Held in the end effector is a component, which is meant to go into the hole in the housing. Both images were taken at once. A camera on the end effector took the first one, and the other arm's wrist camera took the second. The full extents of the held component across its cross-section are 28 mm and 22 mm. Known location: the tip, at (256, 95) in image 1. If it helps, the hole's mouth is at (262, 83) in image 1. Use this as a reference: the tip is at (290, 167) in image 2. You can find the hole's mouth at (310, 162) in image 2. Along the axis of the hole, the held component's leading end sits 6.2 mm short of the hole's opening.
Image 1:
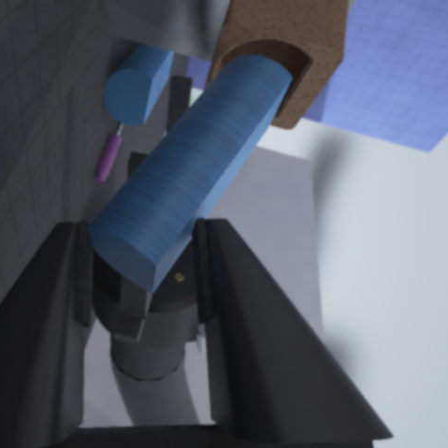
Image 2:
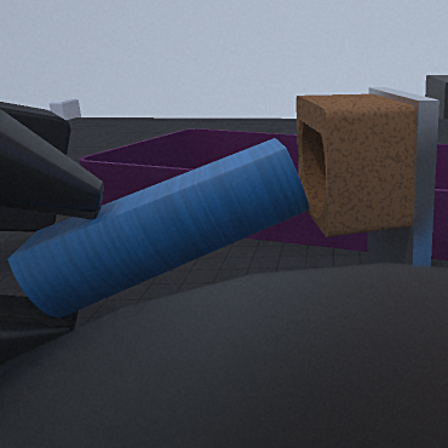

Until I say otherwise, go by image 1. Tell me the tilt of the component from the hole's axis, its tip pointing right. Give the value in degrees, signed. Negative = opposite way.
18.3
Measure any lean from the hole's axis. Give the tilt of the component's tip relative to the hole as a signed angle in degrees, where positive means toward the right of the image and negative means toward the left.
+18.3°
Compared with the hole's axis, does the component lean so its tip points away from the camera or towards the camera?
away
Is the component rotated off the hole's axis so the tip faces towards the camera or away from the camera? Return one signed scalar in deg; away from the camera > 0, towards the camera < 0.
4.9
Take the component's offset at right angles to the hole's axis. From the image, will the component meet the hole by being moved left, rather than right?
No
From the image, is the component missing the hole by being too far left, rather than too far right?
Yes
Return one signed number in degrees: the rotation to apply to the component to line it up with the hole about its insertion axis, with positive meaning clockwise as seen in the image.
4.1
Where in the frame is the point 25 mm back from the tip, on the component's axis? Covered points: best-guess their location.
(218, 144)
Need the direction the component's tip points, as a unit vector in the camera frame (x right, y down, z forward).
[0.57, -0.73, 0.37]
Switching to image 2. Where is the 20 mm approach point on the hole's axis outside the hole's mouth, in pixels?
(242, 167)
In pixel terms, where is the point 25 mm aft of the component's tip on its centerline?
(209, 200)
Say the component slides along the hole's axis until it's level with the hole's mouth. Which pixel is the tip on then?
(310, 165)
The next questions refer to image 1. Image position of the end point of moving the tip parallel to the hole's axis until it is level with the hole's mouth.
(259, 81)
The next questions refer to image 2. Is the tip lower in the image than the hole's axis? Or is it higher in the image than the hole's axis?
lower
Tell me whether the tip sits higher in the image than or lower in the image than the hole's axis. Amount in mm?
1.1 mm lower
